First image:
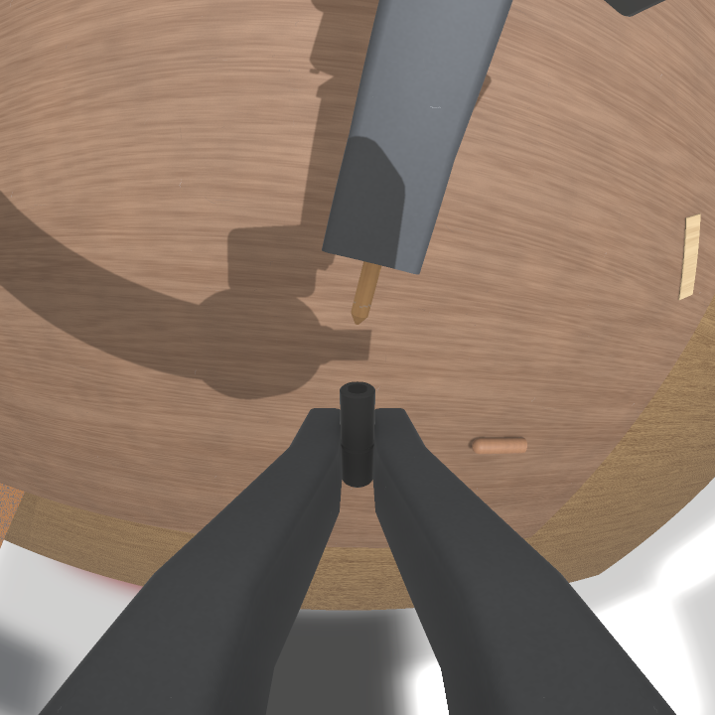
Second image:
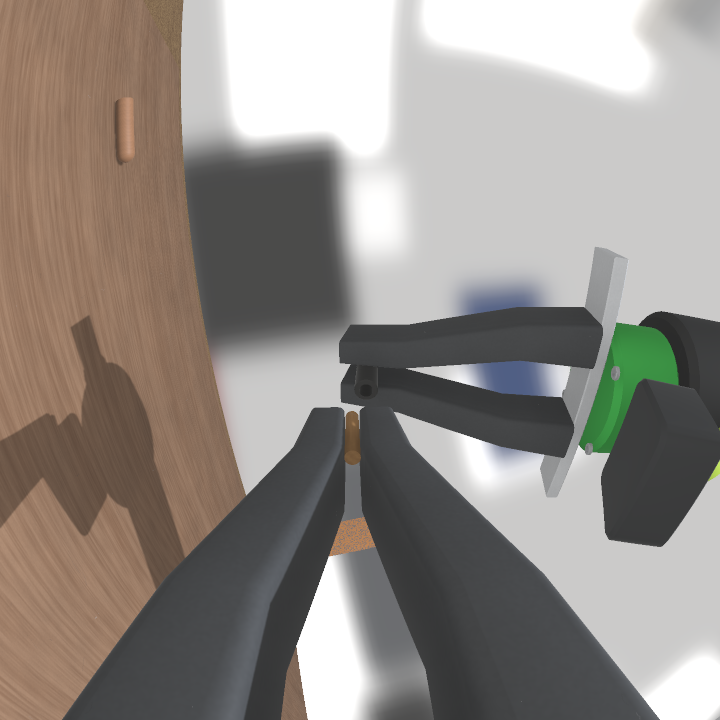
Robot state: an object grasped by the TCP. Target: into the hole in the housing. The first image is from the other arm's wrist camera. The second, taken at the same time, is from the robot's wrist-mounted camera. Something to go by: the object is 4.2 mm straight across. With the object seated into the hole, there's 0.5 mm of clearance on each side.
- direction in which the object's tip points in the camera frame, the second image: [-0.02, -0.22, 0.97]
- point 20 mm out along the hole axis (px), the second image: x=364, y=422
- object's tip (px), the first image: x=356, y=323
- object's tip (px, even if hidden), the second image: x=352, y=414
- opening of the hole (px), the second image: x=366, y=390
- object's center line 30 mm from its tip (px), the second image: x=352, y=455
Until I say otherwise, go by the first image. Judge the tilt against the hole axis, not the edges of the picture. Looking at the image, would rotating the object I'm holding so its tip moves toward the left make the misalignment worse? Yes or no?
Yes
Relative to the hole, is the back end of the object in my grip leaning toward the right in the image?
Yes
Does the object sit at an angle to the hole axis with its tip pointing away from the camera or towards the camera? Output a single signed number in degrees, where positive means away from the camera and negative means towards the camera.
4
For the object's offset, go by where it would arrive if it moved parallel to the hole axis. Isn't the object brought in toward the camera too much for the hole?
No
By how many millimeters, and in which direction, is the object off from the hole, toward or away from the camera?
4.2 mm away from the camera
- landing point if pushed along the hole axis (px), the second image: x=354, y=390
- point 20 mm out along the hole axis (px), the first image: x=357, y=308
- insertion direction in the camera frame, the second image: [0.04, -0.45, 0.89]
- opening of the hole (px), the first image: x=357, y=388
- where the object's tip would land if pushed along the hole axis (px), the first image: x=356, y=381
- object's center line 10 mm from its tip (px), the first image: x=367, y=284
